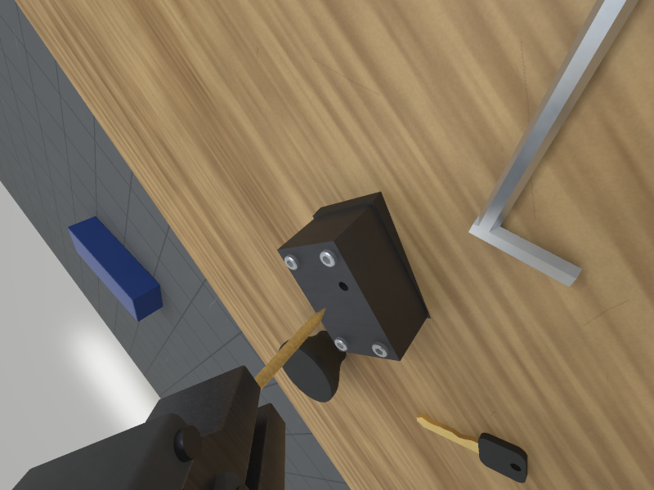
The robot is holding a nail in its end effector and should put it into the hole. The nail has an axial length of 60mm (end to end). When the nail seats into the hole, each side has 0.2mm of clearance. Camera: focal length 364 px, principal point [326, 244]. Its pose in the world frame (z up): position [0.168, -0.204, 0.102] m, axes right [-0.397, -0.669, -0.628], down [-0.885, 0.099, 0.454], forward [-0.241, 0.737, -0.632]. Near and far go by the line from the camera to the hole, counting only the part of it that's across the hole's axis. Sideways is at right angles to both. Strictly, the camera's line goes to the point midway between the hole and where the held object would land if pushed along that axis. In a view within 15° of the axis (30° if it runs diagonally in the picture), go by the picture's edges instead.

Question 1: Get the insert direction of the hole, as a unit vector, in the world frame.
[0.11, 0.00, -0.99]
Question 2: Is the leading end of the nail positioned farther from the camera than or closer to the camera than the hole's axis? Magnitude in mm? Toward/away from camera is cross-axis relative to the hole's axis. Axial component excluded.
0.5 mm closer
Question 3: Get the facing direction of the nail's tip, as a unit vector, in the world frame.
[0.09, 0.03, -1.00]
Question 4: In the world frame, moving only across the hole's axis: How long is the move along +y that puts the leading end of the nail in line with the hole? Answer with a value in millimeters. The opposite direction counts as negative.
0.6
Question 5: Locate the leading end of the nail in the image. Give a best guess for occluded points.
[325, 308]
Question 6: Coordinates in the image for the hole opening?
[343, 286]
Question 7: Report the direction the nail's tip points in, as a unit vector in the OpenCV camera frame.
[0.57, -0.53, 0.63]
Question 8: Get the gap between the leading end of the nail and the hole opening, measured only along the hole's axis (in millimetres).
11.4
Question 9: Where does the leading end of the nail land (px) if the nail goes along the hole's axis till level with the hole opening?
[344, 286]
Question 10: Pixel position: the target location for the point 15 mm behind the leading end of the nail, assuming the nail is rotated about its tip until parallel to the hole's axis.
[295, 342]
